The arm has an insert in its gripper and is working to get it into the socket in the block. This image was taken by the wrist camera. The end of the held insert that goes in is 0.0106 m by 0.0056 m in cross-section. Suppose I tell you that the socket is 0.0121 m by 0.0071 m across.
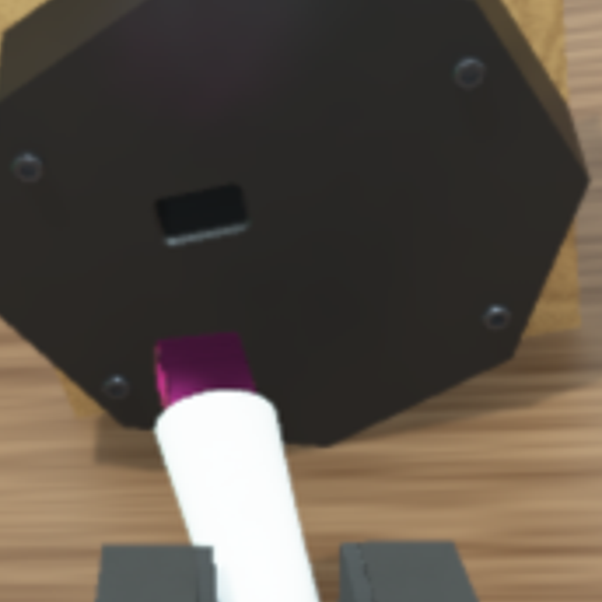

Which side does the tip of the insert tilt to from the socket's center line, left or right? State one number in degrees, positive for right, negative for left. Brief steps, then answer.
Tip at (197, 352)
30 mm back along its center line: (239, 511)
If it were straight, that would be at (200, 537)
The difference has a component of 39.8 px right
At about 8.96 px/mm, that's 39.8 / 8.96 = 4.4 mm
Its rear end leans asin(4.4 / 30) = 8° that way, so its tip points left
Answer: -8
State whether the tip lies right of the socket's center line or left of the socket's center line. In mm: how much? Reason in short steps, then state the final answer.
Tip at (197, 352), socket at (201, 214)
Gap along the axis ≈ 29.3 mm
Pushed straight in, it lands at (194, 206)
Its miss has a component of 6.4 px left
Scale that way ≈ 7.19 px/mm
Offset = 6.4 / 7.19 = 0.9 mm
Answer: Left, 0.9 mm
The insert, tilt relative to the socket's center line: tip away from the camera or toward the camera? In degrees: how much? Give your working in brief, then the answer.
Tip at (197, 352)
30 mm back along its center line: (239, 511)
If it were straight, that would be at (200, 537)
The difference has a component of 21.6 px toward the camera
At about 5.74 px/mm, that's 21.6 / 5.74 = 3.8 mm
Its rear end leans asin(3.8 / 30) = 7° that way, so its tip points away from the camera
Answer: Away, 7°
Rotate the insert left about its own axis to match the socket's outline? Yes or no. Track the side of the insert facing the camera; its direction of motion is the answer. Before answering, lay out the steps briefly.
Across its tip, its midline runs from (157, 356) to (236, 348)
Matched to the socket, that would run from (158, 364) to (235, 341)
So it's rolled about 14° right
Answer: Yes
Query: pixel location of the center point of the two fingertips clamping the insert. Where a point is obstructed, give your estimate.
(276, 594)
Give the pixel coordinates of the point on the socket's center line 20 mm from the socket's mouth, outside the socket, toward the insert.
(203, 311)
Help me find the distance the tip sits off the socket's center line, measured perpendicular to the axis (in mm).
1.8 mm
